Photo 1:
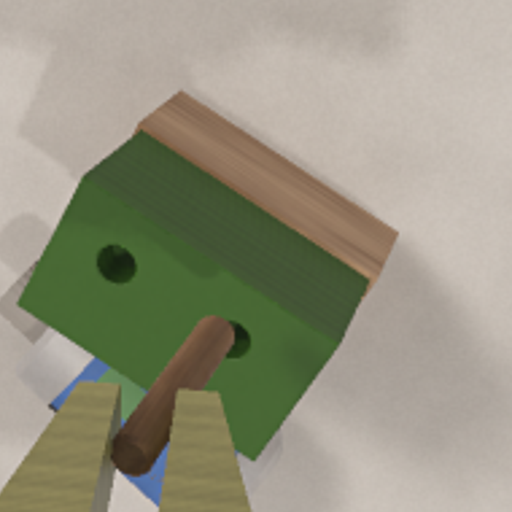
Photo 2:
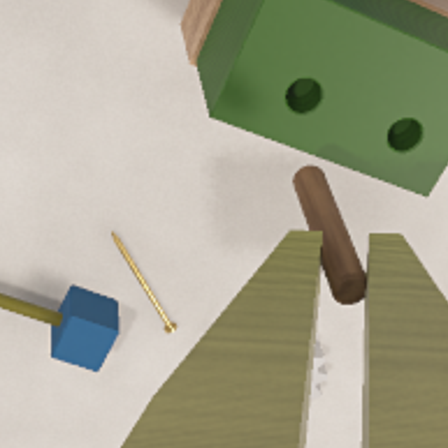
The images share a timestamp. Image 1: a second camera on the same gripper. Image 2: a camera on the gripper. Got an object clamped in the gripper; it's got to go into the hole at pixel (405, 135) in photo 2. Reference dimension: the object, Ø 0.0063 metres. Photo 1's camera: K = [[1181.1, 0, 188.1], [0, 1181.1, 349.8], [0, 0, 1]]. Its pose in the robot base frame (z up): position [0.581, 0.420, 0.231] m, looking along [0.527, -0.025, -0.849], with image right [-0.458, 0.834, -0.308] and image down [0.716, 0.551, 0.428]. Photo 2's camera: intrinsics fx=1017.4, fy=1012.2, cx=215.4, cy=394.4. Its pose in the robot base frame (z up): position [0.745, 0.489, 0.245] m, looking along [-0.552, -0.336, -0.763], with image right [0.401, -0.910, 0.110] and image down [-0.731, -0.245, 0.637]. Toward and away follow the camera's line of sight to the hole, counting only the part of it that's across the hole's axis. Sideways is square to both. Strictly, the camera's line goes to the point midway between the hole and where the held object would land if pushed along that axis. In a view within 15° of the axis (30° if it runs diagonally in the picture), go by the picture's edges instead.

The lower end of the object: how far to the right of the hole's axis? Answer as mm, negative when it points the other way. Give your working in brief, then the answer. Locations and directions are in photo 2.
Tip at (308, 178), hole at (405, 135)
Gap along the axis ≈ 16.1 mm
Pushed straight in, it lands at (294, 141)
Its miss has a component of 102.5 px to the left
Scale that way ≈ 4.99 px/mm
Offset = 102.5 / 4.99 = 20.5 mm
Answer: -20.5
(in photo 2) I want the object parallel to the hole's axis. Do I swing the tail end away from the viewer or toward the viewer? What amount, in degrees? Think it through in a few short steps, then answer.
If it were straight, the object would be seen about 30° from end-on
It's seen about 30° from end-on
Its tail end leans 30 - 30 = 0°
Answer: 0 degrees
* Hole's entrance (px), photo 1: (115, 265)
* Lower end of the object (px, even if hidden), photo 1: (216, 332)
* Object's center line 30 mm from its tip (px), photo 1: (152, 424)
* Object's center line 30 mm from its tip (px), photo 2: (340, 261)
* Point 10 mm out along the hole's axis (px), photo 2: (417, 157)
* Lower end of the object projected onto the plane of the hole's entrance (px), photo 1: (243, 292)
